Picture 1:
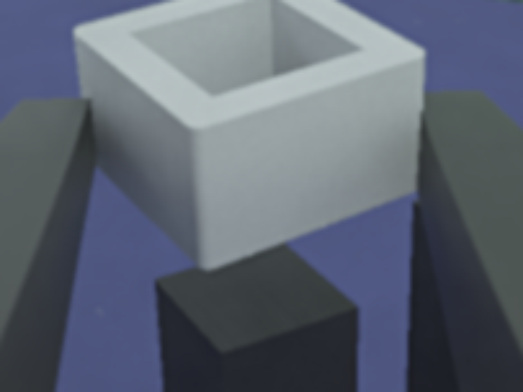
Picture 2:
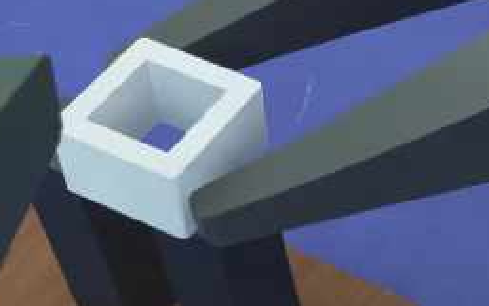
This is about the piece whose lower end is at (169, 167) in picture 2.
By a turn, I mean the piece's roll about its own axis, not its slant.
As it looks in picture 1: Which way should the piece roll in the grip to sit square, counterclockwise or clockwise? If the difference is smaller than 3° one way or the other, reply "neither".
Clockwise
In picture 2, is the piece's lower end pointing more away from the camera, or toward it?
Away
